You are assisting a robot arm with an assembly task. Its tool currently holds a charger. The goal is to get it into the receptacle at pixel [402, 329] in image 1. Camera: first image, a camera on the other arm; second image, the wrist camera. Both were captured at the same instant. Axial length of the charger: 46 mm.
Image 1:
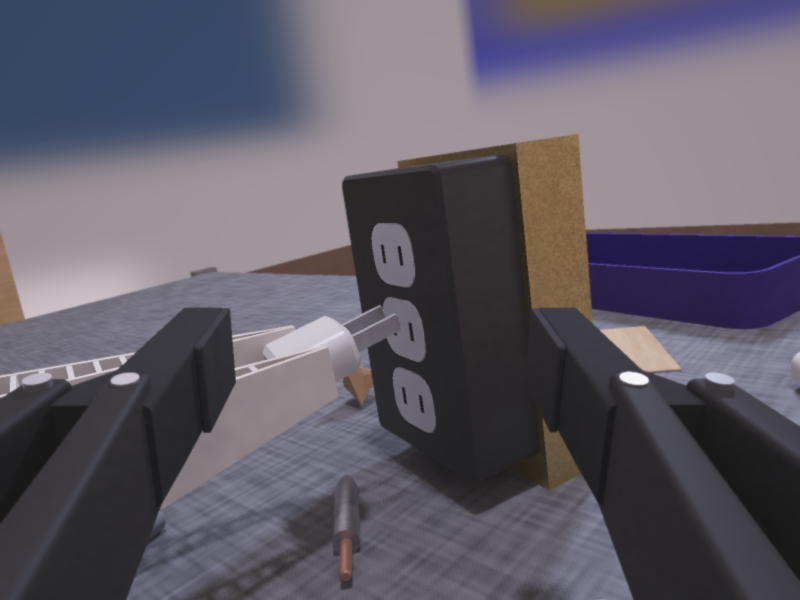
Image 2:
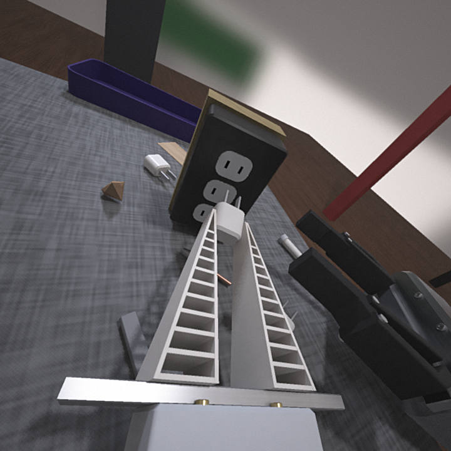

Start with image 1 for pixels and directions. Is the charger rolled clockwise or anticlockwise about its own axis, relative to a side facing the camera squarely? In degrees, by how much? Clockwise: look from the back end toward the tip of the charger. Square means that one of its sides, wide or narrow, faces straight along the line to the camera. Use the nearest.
clockwise, 24 degrees
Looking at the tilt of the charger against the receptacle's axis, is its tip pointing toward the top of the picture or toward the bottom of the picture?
up
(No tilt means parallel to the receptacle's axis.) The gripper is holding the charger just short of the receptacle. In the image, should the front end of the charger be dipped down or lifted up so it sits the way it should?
down
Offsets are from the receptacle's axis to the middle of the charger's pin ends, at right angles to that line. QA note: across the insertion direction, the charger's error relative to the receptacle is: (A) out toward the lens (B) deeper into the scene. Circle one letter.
A
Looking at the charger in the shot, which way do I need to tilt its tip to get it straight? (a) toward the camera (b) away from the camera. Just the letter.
b
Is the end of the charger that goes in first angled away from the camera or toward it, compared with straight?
toward
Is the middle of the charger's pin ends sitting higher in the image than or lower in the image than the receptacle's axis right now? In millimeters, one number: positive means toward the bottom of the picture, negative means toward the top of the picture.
-6
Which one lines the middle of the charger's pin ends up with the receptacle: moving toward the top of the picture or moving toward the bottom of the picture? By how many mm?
down, 6 mm
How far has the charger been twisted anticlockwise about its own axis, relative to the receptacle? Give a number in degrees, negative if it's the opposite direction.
-4
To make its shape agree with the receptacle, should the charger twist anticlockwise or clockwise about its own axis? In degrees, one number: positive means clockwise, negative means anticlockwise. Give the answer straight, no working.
-4
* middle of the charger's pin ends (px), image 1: [391, 316]
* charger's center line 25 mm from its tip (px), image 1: [330, 347]
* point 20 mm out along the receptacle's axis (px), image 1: [356, 342]
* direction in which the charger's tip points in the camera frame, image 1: [0.85, -0.43, 0.30]
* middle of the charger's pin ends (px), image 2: [232, 195]
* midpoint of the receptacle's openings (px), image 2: [219, 193]
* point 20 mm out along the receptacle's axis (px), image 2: [220, 206]
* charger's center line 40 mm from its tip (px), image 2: [224, 230]
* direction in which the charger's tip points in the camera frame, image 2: [0.17, -0.78, 0.60]
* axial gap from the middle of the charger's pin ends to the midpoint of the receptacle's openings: 9 mm
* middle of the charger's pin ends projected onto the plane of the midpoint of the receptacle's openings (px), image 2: [232, 189]
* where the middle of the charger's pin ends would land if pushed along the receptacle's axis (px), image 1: [411, 311]
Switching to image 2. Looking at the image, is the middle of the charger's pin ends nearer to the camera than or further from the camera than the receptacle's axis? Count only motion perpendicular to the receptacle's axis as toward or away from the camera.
nearer
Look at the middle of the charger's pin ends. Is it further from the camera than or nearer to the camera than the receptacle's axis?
nearer
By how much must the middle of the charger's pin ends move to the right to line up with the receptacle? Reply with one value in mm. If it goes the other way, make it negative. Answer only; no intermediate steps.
-12
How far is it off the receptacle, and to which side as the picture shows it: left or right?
12 mm to the right
